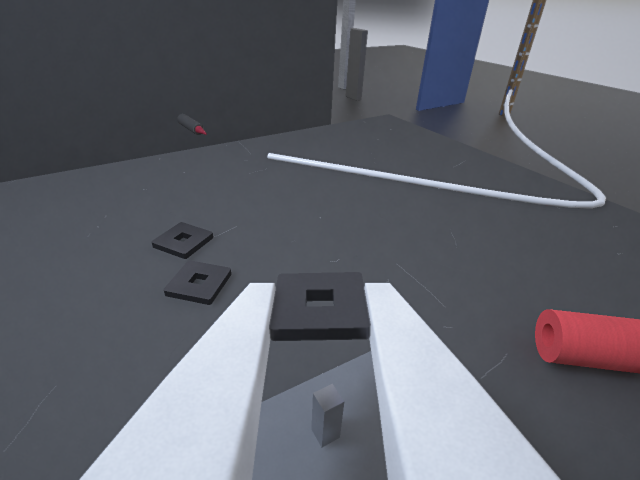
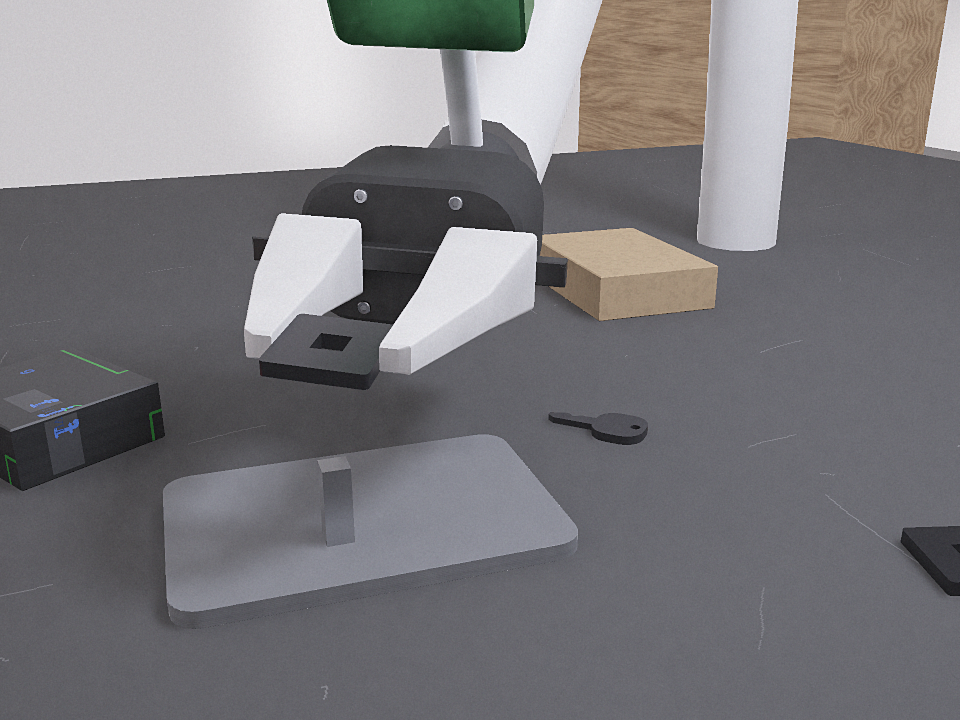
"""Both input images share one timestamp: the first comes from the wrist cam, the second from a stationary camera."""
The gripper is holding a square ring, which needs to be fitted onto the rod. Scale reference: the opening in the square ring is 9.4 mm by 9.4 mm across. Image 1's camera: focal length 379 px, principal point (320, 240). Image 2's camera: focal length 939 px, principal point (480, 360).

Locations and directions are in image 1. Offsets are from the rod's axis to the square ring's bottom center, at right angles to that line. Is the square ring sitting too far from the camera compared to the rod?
Yes
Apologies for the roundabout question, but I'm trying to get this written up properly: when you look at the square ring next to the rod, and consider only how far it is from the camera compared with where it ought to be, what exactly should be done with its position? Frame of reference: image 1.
Move it closer to the camera
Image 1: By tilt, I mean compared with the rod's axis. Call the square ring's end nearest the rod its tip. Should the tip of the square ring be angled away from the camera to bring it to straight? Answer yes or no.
yes
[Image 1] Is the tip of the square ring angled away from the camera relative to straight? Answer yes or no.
no
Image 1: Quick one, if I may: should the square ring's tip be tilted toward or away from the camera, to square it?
Away
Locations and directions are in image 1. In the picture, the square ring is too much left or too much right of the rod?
Too much left
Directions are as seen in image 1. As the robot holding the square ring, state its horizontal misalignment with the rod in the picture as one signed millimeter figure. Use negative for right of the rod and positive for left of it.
+5.1 mm
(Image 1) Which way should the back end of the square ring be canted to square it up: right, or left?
It should be canted right.
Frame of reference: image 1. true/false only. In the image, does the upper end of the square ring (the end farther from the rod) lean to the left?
true
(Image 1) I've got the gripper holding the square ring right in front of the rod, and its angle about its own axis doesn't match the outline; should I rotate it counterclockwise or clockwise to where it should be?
Rotate it 29.8° counterclockwise.
